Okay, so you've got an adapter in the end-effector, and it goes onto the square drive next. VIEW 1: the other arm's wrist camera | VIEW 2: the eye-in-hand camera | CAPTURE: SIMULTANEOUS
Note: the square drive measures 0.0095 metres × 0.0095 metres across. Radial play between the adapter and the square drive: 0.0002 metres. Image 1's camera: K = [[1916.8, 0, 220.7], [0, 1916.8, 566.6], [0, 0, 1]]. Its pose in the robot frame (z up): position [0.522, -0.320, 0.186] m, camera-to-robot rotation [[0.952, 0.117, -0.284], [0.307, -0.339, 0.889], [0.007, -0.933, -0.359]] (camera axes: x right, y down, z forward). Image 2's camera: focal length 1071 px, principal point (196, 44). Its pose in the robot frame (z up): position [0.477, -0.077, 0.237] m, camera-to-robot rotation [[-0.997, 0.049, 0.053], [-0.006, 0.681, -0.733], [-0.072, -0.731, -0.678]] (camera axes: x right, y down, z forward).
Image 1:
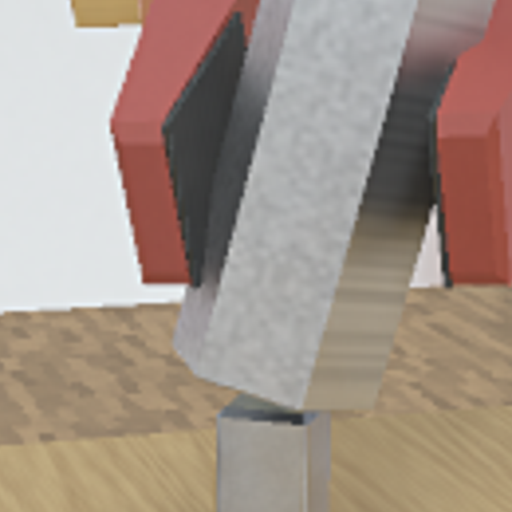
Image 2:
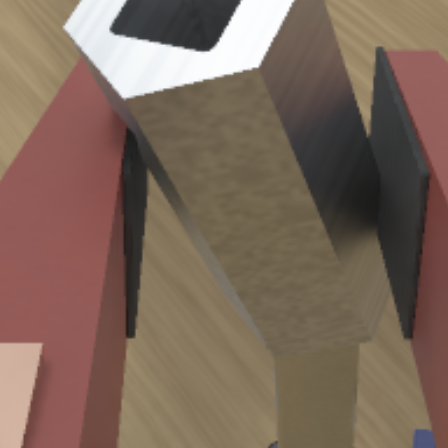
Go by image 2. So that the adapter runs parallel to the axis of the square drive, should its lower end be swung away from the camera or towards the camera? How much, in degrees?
7 deg towards
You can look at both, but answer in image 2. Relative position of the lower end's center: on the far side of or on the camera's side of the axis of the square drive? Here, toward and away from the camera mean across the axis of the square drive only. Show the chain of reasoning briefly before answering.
Image 2: lower end at (313, 275), square drive at (314, 300)
Image 1: lower end at (270, 379), square drive at (274, 399)
Let g be the gap along the axis, d the offset away from image 2's camera, and s the offset to the right in image 2
s ≈ -0.1 mm
In image 2 it looks 2.7 mm out along the axis: 0.55 g + 0.83 d = 2.7
In image 1 it looks 2.0 mm out along the axis: 0.96 g - 0.26 d + 0.1 s = 2.0
Solving: g = 2.5 mm, d = 1.6 mm
So: far side
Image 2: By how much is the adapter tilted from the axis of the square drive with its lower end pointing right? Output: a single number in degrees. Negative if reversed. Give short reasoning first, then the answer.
Lower end at (313, 275)
30 mm back along its center line: (241, 118)
If it were straight, that would be at (314, 85)
The difference has a component of 72.0 px left
At about 10.93 px/mm, that's 72.0 / 10.93 = 6.6 mm
Its top leans asin(6.6 / 30) = 13° that way, so its lower end points right
So: 13
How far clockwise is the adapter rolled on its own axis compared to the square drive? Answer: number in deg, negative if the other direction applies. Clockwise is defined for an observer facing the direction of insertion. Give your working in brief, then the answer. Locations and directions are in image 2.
Across its lower end, its midline runs from (278, 354) to (345, 202)
Matched to the square drive, that would run from (321, 358) to (306, 200)
So it's rolled about 28° clockwise
So: 28
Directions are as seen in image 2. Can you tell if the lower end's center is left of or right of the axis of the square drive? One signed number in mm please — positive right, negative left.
-0.1
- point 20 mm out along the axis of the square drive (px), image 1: (278, 196)
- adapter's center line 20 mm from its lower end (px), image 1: (326, 178)
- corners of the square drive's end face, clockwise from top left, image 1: (223, 406), (248, 385), (324, 393), (303, 414)
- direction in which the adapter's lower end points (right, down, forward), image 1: [-0.25, 0.91, 0.33]
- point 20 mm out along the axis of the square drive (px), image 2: (314, 185)
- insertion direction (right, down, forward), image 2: [0.07, 0.73, 0.68]
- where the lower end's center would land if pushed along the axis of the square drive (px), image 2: (313, 288)
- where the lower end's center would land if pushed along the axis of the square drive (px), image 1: (270, 404)
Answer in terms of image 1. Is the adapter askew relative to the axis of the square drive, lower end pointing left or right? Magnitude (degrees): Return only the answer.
14 deg left
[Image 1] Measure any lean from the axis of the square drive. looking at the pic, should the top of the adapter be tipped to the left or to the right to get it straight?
left
